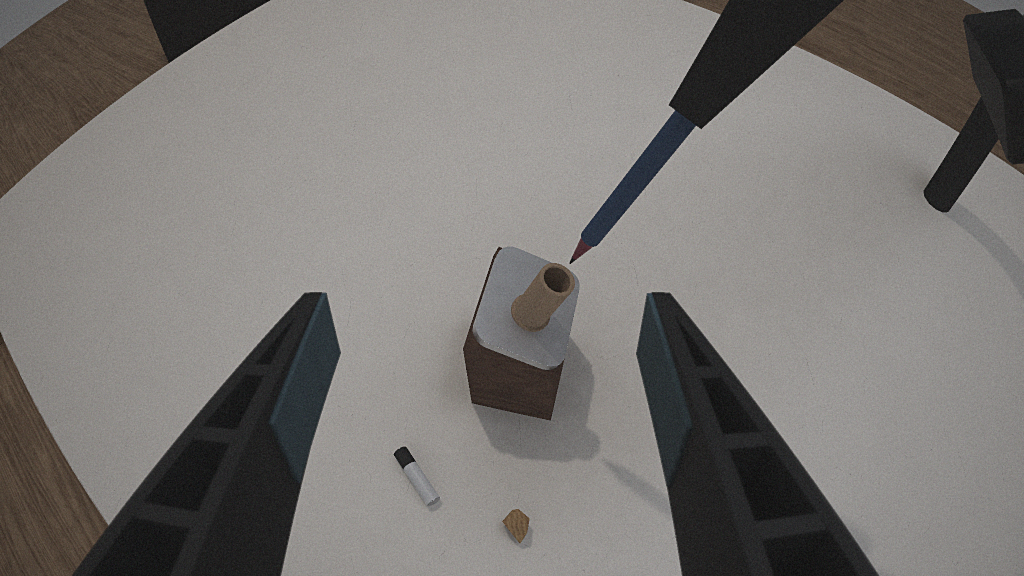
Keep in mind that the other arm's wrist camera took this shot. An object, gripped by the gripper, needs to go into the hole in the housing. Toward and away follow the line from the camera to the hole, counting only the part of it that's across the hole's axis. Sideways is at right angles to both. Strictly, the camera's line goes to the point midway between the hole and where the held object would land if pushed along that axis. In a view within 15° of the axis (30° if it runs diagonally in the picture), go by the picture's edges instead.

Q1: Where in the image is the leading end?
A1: (570, 263)
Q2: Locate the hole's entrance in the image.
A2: (557, 279)
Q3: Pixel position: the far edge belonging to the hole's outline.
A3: (564, 270)
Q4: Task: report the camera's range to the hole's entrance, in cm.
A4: 30.9 cm
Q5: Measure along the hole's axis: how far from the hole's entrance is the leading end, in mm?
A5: 18.2 mm
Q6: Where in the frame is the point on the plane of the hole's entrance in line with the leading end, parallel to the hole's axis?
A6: (556, 280)
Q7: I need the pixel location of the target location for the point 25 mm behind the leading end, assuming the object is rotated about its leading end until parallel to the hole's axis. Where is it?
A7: (591, 236)
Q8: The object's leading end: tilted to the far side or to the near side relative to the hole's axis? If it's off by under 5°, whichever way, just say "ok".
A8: ok
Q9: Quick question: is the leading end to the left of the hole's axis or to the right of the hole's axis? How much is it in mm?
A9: 0.2 mm left
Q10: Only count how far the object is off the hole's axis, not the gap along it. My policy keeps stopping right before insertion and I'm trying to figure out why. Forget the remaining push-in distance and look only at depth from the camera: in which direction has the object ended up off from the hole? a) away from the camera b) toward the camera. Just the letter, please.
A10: b
